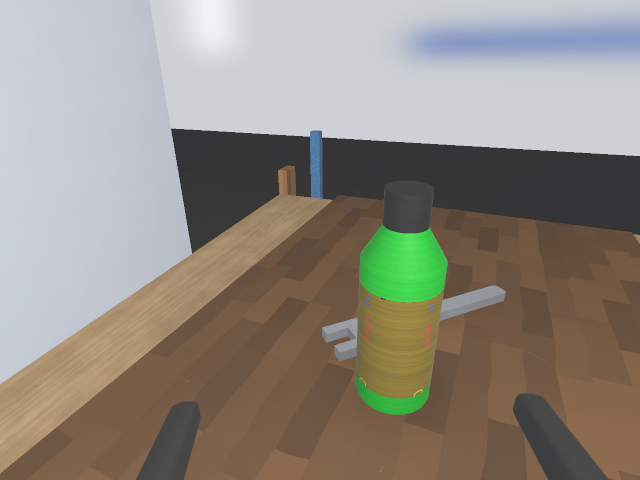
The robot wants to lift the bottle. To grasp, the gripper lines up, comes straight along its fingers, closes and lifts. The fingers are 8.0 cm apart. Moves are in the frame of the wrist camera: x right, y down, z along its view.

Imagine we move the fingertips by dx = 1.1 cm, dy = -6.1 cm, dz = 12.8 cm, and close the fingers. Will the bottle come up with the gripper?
No.

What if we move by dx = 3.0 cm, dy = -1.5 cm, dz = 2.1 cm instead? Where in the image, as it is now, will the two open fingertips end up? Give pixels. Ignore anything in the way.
(319, 331) and (577, 325)

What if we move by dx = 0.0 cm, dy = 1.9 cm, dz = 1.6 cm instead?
(216, 450) and (486, 443)

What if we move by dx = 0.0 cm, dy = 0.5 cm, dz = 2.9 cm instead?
(227, 387) and (470, 382)

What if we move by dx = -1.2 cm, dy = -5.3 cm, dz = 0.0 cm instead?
(151, 200) and (466, 194)
